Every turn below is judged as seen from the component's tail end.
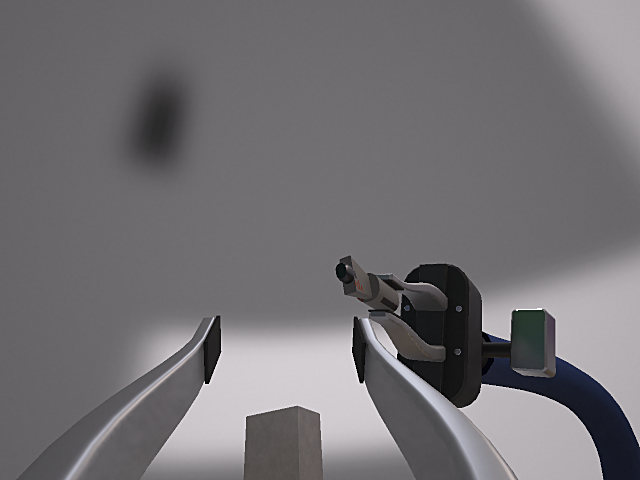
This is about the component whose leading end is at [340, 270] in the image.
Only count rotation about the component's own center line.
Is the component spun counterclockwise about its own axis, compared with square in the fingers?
no
